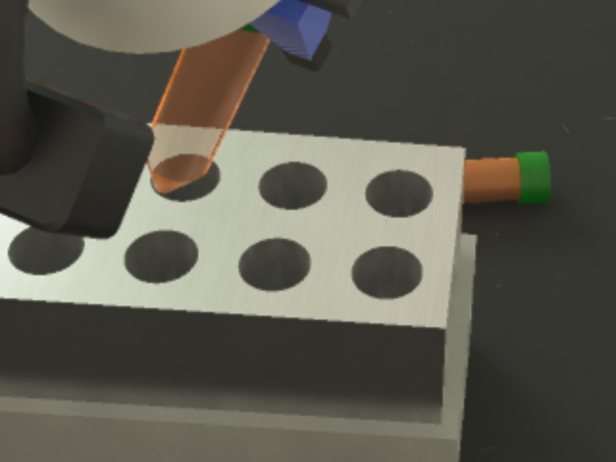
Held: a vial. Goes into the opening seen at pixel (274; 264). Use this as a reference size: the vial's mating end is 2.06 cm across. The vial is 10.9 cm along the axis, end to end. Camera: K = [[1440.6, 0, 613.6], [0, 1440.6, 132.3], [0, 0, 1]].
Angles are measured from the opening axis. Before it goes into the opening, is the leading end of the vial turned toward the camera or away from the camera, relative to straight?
away

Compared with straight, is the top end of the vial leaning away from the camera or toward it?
Toward

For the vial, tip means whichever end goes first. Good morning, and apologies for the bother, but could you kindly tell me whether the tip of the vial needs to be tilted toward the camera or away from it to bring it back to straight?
Toward

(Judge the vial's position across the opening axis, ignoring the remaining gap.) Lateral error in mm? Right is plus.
-32 mm

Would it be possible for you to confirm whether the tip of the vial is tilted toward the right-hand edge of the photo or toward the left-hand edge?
It is tilted toward the left-hand edge.

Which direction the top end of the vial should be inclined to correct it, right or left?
It should be inclined to the left.

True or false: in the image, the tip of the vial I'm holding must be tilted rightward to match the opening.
True
